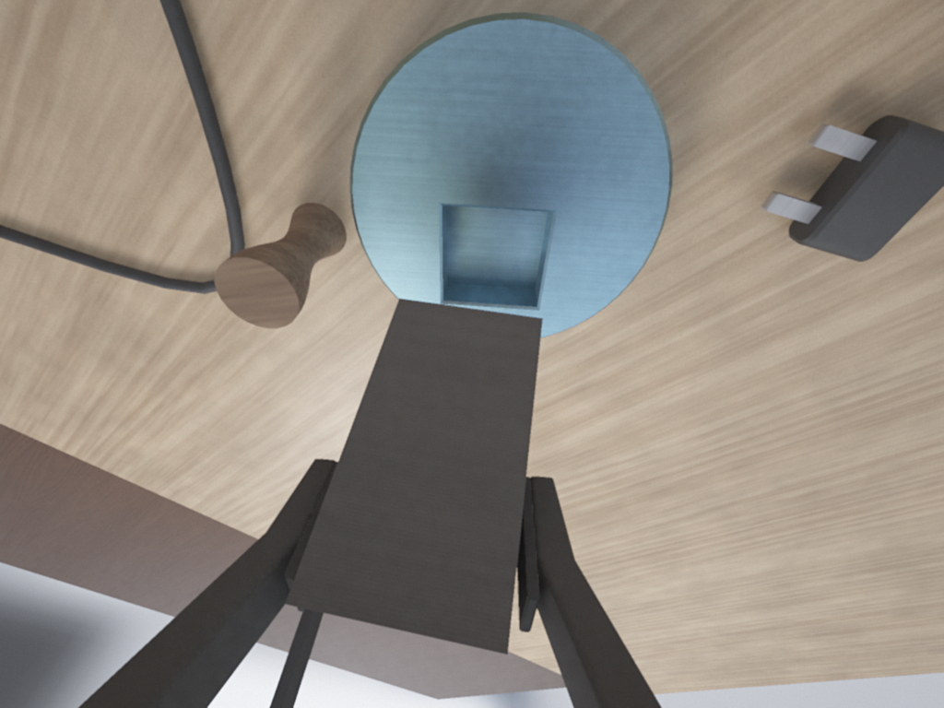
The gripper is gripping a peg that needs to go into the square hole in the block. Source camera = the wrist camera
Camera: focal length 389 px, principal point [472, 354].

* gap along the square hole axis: 49.5 mm
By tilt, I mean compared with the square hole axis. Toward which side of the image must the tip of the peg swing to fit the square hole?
Left
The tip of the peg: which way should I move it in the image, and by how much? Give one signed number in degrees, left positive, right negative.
6°
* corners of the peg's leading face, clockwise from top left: [399, 298], [542, 318], [525, 388], [416, 371]
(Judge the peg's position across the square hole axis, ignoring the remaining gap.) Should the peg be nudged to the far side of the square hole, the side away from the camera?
No
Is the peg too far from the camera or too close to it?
Too far from the camera, by 4.1 mm.
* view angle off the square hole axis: 26 degrees
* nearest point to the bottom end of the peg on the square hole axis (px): [488, 339]
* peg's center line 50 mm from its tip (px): [429, 530]
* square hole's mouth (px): [493, 261]
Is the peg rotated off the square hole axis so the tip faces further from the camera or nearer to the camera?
nearer
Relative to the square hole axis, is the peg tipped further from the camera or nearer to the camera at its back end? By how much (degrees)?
further, 18 degrees
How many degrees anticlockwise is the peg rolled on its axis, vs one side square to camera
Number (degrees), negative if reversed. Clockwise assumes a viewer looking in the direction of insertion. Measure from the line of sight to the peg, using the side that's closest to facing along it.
+7
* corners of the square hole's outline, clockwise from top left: [441, 206], [553, 213], [537, 308], [442, 301]
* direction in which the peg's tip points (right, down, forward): [0.18, -0.82, 0.54]
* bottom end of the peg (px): [470, 348]
